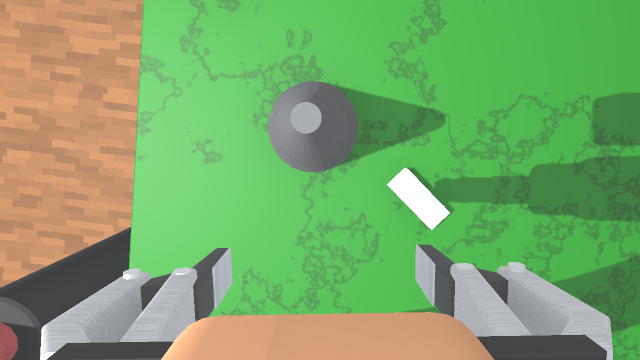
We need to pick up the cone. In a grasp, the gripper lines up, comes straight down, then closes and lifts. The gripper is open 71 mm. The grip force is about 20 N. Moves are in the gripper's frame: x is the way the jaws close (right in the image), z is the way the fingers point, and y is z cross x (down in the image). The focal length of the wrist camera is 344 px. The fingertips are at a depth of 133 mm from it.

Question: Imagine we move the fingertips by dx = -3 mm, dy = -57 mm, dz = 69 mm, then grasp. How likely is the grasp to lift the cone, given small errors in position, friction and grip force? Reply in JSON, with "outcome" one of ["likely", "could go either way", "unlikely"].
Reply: {"outcome": "likely"}

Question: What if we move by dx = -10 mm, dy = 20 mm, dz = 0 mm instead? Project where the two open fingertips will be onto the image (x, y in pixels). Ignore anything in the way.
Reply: [208, 315] and [389, 312]

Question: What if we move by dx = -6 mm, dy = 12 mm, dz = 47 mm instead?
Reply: [245, 255] and [380, 253]

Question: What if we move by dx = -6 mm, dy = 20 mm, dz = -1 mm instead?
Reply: [219, 316] and [401, 313]

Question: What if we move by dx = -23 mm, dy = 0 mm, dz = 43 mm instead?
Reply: [208, 236] and [346, 233]
